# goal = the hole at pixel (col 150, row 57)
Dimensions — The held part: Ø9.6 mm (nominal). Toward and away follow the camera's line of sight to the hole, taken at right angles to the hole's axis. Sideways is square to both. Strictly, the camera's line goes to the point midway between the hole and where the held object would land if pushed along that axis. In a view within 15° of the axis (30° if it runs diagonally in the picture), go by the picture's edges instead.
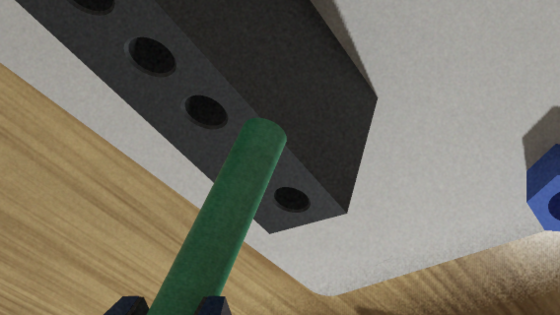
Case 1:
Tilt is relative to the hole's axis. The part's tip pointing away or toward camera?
toward
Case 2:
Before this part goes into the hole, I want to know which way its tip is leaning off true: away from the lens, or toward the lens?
Toward the lens
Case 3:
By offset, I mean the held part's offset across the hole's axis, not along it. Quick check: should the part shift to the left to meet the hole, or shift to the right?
It should shift to the left.
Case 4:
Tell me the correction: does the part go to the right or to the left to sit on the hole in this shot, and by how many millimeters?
To the left, 27.9 millimeters
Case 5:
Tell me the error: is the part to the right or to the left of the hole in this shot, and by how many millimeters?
To the right, 27.9 millimeters
